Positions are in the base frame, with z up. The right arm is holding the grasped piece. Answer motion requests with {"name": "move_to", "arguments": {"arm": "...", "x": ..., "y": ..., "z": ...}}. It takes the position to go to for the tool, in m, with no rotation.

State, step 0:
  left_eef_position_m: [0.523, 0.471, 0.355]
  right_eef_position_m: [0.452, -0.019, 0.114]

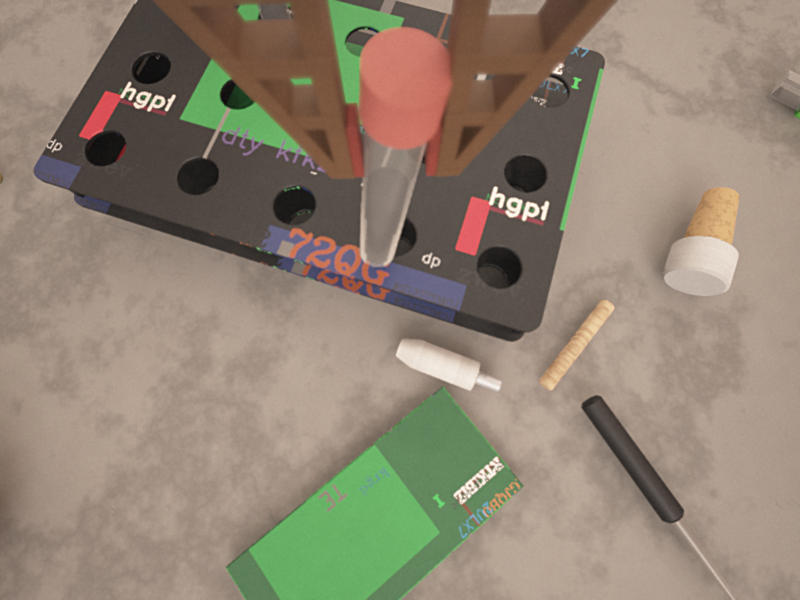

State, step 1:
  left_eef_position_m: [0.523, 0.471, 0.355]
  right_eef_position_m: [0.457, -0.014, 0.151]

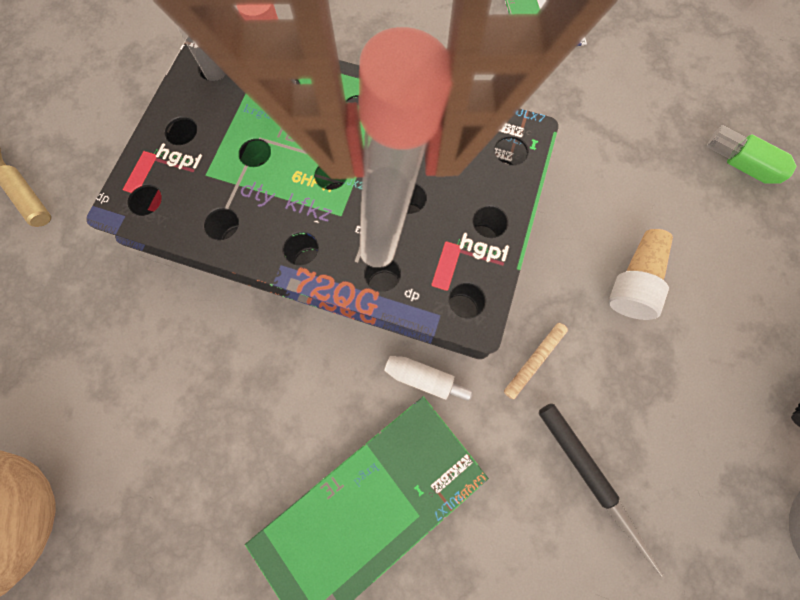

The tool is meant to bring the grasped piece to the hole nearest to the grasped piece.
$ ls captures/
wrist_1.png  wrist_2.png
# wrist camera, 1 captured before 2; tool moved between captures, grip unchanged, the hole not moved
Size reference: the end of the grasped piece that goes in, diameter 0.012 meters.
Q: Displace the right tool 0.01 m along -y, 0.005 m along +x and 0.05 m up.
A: {"name": "move_to", "arguments": {"arm": "right", "x": 0.462, "y": -0.024, "z": 0.201}}

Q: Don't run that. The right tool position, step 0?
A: [0.452, -0.019, 0.114]
